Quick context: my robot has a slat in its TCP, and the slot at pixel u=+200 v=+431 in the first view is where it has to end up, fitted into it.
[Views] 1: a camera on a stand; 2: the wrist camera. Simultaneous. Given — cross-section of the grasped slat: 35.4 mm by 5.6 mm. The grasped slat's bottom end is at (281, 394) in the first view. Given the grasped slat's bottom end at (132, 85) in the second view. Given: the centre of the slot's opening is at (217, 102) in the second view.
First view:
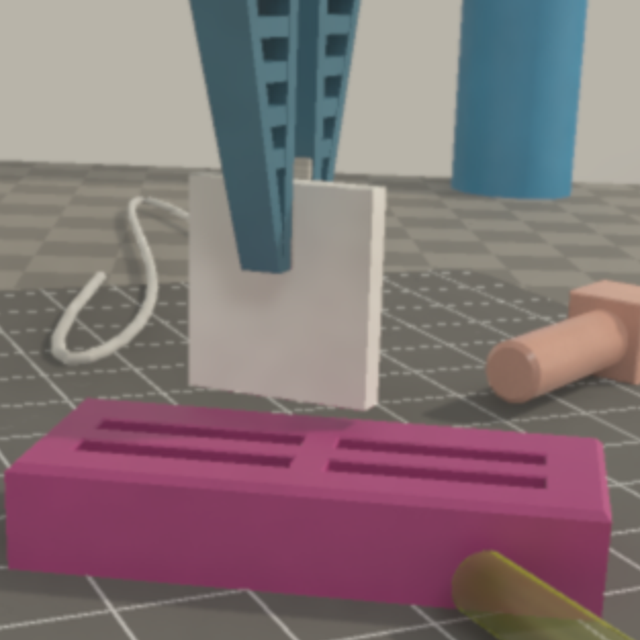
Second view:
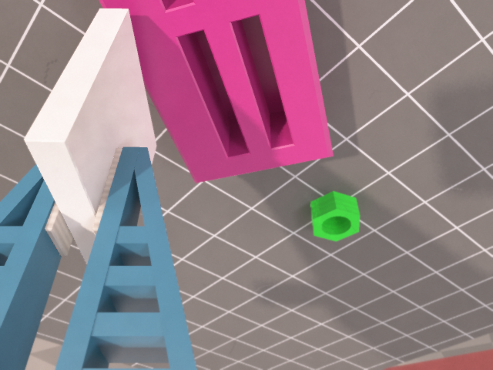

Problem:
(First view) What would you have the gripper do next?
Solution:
Roll the slat 16 degrees counterclockwise, as seen from its tail end. Move the slat 14.3 mm left and 13.6 mm to the near side. Then slide it straight in.
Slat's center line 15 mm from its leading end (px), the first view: (283, 314)
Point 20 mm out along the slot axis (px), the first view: (201, 318)
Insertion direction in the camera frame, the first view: [-0.05, 0.95, 0.32]
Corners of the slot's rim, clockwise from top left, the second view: (177, 38), (203, 30), (249, 153), (228, 158)
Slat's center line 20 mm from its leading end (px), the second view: (110, 145)
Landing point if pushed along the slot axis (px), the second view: (134, 78)
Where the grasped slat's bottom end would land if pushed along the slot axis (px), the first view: (281, 410)
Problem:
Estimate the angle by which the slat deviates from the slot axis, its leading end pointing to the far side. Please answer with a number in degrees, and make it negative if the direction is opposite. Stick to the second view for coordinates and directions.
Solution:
-1
